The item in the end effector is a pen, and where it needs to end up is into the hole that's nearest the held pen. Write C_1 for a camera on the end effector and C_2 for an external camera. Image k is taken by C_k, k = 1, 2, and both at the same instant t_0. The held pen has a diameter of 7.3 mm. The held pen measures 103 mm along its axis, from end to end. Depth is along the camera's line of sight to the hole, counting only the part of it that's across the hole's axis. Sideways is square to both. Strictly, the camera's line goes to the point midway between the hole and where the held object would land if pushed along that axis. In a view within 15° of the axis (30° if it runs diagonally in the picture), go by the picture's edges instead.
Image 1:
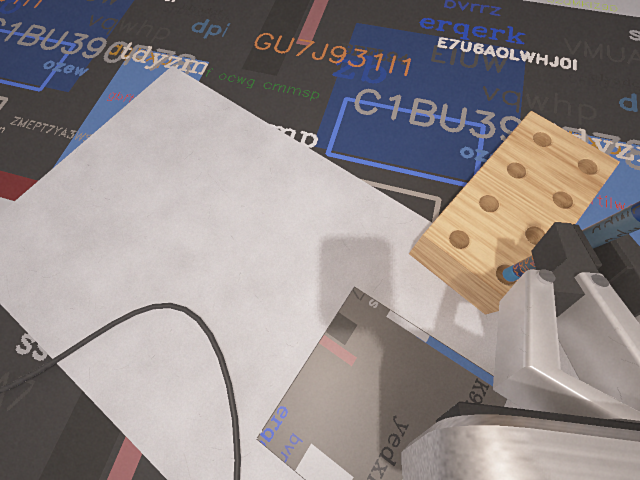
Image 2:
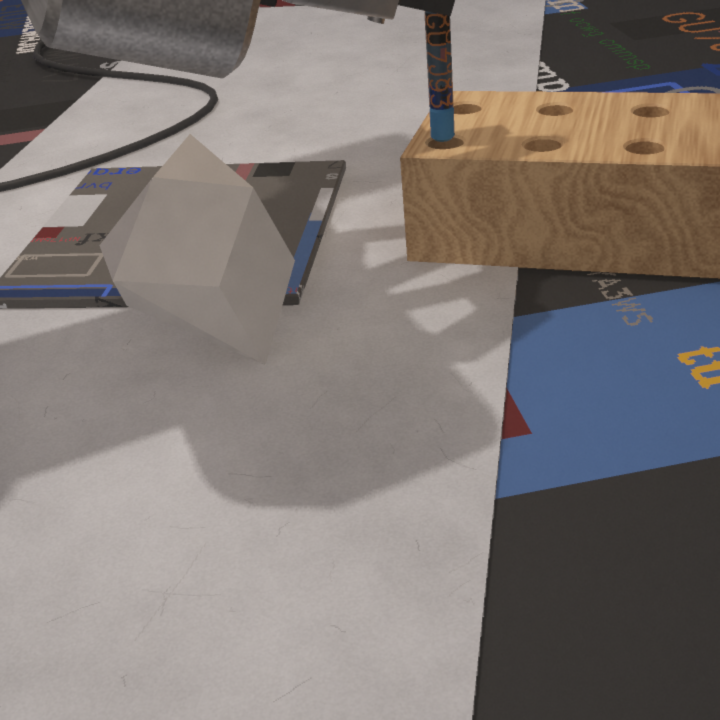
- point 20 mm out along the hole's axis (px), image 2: [442, 77]
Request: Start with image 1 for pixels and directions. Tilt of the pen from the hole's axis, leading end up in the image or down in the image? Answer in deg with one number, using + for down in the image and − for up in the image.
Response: 0
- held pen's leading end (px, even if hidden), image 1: [508, 275]
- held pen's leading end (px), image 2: [442, 138]
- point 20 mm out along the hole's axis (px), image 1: [530, 263]
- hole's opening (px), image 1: [507, 274]
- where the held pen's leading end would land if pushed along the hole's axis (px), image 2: [443, 142]
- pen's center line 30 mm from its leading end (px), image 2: [438, 39]
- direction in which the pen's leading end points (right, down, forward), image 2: [0.08, 0.84, 0.54]
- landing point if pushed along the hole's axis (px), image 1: [507, 275]
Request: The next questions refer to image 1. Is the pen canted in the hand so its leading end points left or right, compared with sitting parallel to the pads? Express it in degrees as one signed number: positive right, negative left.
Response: 0
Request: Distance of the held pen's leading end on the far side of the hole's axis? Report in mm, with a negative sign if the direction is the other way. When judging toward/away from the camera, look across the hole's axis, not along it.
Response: -0.4
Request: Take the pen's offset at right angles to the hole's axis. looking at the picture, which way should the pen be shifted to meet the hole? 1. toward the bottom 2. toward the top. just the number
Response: 2
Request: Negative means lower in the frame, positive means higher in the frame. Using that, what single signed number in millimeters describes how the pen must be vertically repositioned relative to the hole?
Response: +0.8 mm
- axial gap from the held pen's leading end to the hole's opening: 1.1 mm
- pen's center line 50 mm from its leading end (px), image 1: [580, 242]
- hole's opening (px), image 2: [445, 141]
